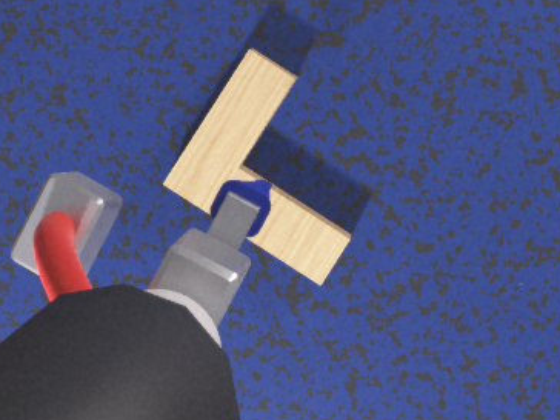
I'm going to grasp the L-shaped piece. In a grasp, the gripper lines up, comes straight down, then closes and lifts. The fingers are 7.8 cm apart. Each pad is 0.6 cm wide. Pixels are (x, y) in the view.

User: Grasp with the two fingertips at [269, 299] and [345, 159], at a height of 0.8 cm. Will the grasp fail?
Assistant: No
